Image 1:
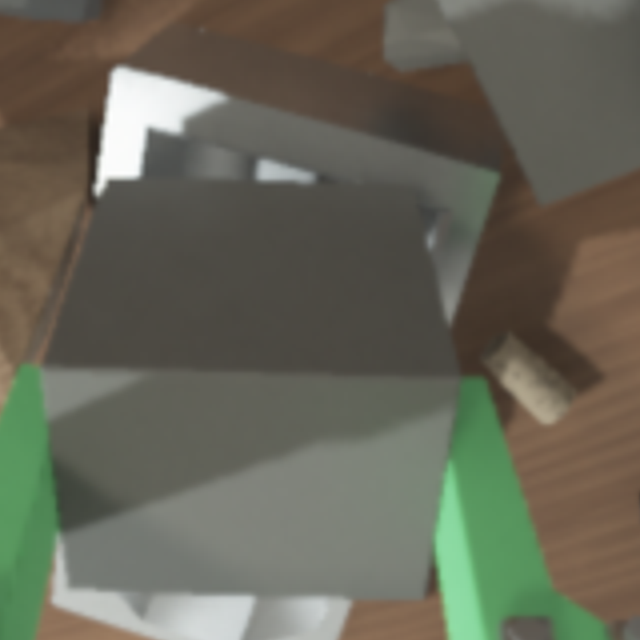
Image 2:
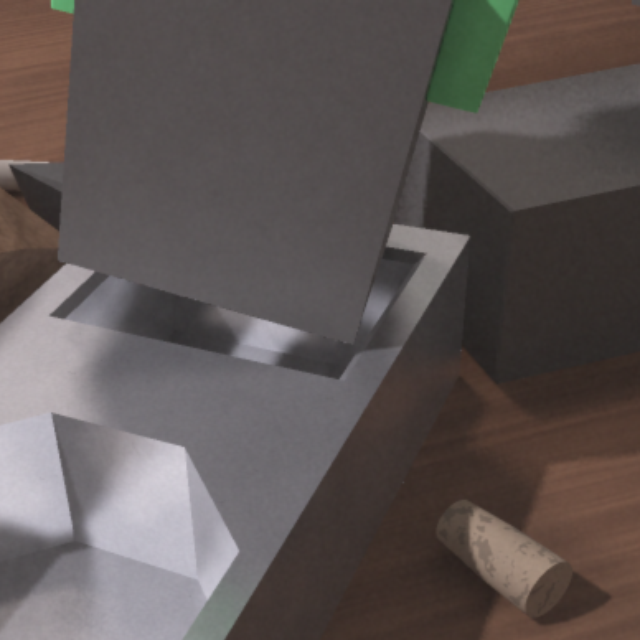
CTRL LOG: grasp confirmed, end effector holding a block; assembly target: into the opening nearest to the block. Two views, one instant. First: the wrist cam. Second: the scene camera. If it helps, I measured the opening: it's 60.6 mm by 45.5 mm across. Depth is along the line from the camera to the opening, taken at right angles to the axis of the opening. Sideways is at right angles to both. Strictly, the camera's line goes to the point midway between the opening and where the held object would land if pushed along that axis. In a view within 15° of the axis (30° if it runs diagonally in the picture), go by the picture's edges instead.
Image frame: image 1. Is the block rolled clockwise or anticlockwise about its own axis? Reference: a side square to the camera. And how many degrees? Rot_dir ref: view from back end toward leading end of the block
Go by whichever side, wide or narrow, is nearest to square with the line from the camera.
Anticlockwise, 1°
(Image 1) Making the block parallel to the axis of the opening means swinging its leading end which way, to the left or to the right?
Right
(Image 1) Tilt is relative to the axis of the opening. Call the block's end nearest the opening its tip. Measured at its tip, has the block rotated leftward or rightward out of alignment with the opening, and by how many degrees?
Leftward, 12°
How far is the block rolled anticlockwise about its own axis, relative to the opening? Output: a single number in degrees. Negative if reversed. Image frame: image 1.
10
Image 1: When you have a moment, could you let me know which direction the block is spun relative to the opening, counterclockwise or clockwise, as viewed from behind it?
Counterclockwise
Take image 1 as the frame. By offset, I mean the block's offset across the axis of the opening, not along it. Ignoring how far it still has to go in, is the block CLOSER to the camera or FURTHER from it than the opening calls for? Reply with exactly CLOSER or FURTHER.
CLOSER
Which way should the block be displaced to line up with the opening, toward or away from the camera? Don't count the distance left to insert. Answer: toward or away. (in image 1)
away
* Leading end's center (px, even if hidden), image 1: [256, 279]
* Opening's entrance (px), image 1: [273, 269]
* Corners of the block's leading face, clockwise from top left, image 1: [108, 177], [410, 186], [391, 372], [117, 364]
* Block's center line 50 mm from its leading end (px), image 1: [250, 427]
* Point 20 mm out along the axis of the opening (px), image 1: [250, 316]
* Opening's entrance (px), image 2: [240, 284]
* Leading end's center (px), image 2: [232, 246]
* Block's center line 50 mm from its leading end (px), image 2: [275, 11]
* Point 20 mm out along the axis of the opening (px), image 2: [235, 197]
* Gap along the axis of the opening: 8 mm
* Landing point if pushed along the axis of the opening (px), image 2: [234, 279]
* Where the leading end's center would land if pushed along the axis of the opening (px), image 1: [265, 261]
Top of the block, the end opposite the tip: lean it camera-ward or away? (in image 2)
Away
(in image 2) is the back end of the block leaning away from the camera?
no
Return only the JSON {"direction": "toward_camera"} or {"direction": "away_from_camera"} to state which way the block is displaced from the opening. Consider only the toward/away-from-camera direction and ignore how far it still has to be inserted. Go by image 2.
{"direction": "away_from_camera"}
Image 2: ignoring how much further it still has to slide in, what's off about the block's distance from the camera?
it's too far
